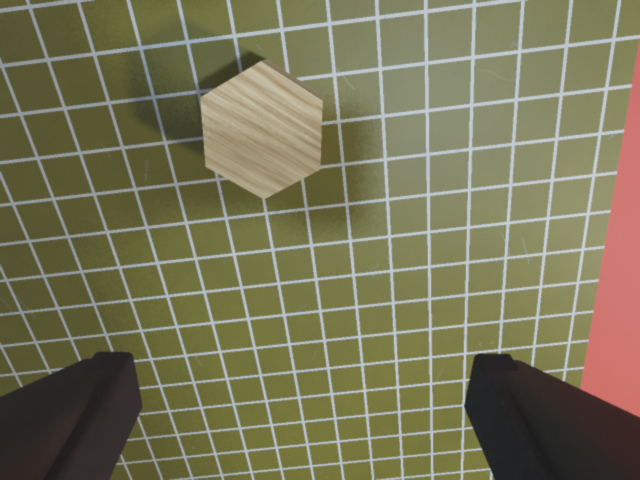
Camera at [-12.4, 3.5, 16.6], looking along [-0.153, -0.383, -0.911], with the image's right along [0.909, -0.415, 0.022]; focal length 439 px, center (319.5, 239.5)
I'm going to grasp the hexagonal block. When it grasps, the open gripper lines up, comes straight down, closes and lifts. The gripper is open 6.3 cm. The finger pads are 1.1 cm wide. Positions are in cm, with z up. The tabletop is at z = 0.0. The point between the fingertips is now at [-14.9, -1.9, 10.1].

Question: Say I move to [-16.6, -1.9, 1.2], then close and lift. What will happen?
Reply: The fingers miss it, and close on air.

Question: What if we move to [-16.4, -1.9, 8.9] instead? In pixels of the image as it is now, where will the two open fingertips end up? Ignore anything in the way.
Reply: [102, 364] and [388, 365]

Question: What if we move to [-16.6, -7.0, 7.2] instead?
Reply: [225, 451] and [433, 450]

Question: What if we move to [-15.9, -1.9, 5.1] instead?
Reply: [170, 272] and [381, 274]

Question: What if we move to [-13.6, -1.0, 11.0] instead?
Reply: [158, 353] and [550, 355]
